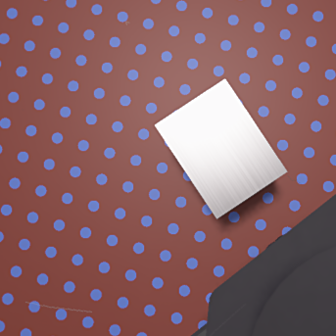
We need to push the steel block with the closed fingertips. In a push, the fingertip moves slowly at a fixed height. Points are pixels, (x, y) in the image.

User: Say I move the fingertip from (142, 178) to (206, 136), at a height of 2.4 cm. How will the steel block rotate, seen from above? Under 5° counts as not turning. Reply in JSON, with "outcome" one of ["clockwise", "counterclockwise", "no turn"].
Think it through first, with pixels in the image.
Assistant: In the image, it goes mostly right.
The center of mass is at (220, 151).
The push's line passes above the center of mass.
Pushing right, above the center of mass, turns it clockwise.
Answer: {"outcome": "clockwise"}
